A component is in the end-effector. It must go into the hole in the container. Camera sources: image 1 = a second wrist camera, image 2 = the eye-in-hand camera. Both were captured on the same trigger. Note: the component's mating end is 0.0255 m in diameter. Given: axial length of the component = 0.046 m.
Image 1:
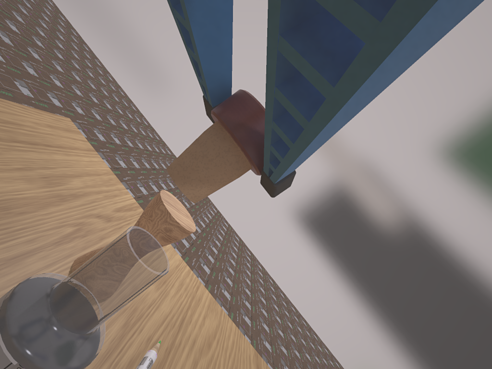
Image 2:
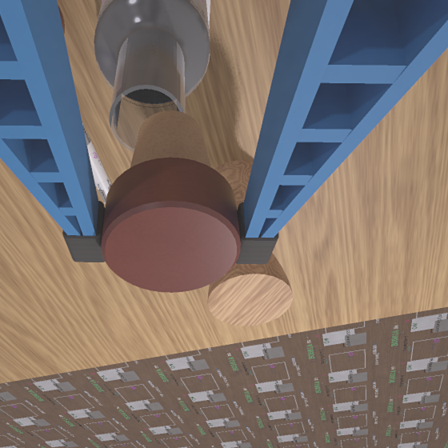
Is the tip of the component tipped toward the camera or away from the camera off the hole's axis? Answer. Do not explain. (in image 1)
toward
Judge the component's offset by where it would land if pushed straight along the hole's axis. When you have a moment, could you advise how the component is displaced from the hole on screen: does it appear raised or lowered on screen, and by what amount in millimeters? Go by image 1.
Raised, 14 mm
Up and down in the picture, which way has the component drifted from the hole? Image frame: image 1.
Up
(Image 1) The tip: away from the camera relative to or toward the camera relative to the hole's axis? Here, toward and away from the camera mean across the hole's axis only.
toward
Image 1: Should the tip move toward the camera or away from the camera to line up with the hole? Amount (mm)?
11 mm away
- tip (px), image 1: (181, 185)
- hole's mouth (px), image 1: (149, 249)
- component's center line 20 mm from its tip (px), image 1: (217, 158)
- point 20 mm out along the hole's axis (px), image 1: (180, 224)
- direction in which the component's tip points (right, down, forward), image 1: [-0.79, 0.61, -0.03]
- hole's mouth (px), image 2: (147, 122)
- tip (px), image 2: (170, 139)
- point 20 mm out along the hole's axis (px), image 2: (145, 153)
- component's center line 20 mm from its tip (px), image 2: (170, 183)
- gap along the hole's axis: 35 mm
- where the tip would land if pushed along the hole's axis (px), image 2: (171, 82)
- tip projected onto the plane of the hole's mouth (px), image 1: (121, 233)
